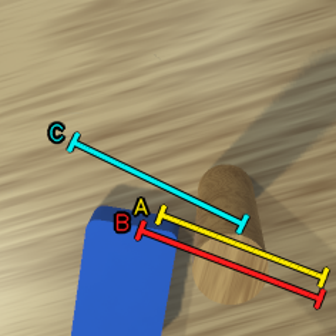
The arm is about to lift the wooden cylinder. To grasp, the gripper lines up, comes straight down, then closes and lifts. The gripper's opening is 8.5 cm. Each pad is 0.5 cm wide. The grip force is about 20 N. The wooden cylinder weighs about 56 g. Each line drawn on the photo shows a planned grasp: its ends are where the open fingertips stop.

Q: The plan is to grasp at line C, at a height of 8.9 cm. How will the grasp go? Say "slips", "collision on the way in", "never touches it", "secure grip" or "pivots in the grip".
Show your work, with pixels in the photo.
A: Open fingertips: (73, 142) and (242, 224)
Way in: a finger hits the wooden cylinder at (247, 237).
Answer: collision on the way in
